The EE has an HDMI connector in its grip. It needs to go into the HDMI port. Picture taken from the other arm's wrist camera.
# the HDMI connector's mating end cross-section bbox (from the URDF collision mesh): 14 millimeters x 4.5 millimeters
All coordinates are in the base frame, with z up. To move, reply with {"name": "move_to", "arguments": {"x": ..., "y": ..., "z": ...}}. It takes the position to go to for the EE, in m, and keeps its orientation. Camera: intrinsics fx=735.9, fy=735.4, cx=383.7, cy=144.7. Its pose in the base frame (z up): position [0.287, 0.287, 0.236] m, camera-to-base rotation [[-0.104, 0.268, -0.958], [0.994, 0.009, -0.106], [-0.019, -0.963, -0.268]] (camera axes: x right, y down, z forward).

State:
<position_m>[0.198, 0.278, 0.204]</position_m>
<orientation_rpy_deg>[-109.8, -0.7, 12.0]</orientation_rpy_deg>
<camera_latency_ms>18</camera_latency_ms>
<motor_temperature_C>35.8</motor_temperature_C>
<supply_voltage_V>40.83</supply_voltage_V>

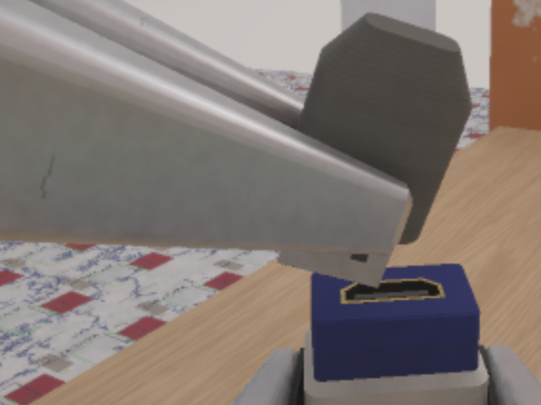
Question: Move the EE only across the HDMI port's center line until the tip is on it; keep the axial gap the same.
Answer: {"name": "move_to", "arguments": {"x": 0.188, "y": 0.286, "z": 0.205}}
